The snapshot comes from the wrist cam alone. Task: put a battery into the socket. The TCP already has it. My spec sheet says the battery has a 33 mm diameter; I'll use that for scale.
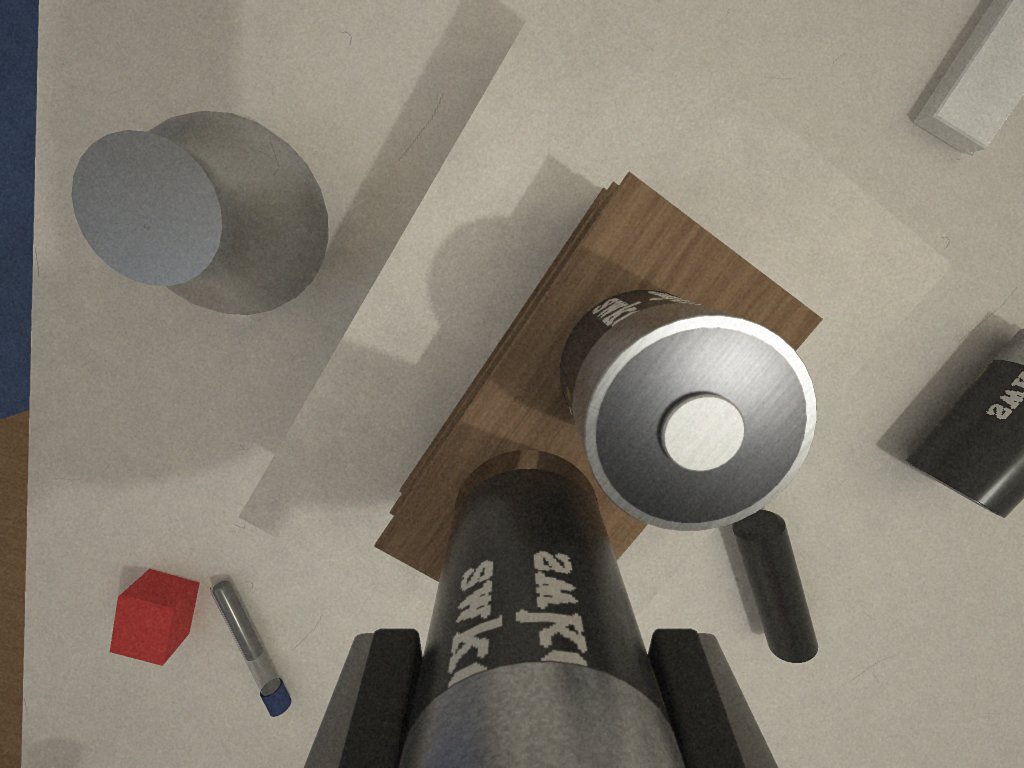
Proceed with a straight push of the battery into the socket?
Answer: Yes. It's lined up and straight, so guide it straight in.
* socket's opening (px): (526, 516)
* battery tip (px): (527, 537)
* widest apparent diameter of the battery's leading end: 154 px
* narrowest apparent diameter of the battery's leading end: 133 px
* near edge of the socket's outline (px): (523, 449)
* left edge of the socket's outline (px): (454, 519)
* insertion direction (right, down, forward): [0.00, -0.28, 0.96]
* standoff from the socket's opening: 8.5 mm
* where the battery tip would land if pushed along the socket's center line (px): (526, 516)
